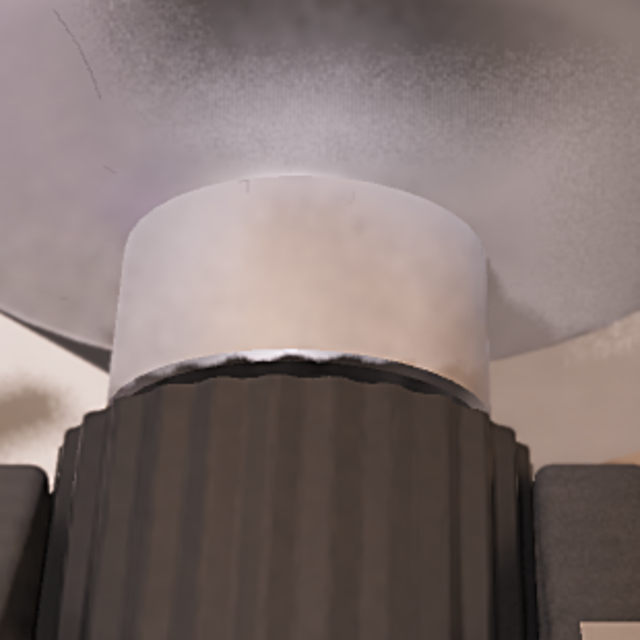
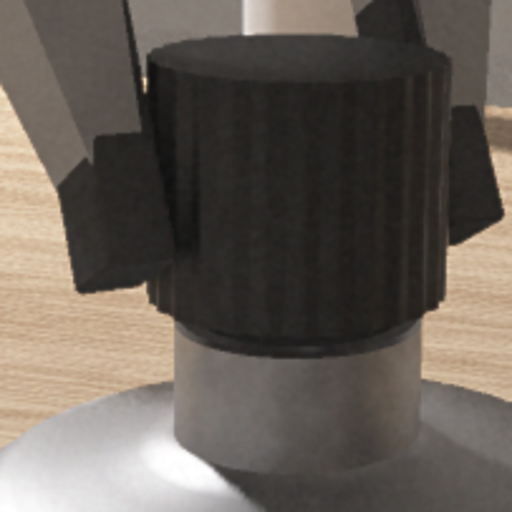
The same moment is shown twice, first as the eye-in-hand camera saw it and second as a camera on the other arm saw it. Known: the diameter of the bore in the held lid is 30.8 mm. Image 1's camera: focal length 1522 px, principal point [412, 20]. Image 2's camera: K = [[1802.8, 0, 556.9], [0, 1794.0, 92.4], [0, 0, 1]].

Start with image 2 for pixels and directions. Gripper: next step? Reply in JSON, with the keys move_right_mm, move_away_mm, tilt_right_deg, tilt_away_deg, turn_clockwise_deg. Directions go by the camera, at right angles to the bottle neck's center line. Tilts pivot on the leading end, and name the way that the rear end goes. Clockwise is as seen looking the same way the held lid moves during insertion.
{"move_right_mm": 0.2, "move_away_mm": -0.4, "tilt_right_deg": 0, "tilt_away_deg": 0, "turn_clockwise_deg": 0}
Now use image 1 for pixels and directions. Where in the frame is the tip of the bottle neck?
[299, 434]
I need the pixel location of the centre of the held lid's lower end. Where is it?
[297, 467]
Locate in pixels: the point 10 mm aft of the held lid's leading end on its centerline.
[290, 604]
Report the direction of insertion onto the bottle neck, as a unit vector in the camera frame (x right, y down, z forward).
[0.00, -0.81, 0.58]
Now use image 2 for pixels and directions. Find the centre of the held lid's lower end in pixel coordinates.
[298, 291]
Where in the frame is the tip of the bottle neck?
[299, 314]
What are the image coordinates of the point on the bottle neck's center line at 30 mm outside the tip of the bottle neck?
[303, 68]
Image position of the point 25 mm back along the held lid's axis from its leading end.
[300, 87]
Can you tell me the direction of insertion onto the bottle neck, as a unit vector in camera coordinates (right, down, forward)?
[-0.04, 0.98, 0.18]
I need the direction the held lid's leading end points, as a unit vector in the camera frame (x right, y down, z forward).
[-0.04, 0.98, 0.18]
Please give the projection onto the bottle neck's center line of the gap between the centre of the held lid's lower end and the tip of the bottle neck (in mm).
3 mm
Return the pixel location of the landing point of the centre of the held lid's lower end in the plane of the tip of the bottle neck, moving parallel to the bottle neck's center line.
[298, 313]
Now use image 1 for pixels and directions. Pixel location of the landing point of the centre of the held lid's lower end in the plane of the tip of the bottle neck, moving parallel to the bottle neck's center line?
[298, 432]
